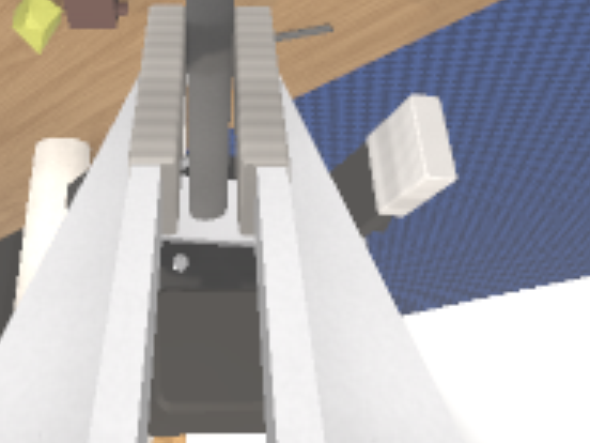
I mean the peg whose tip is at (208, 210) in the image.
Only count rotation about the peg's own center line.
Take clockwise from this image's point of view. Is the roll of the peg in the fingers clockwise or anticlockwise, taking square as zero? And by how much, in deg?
8 degrees anticlockwise
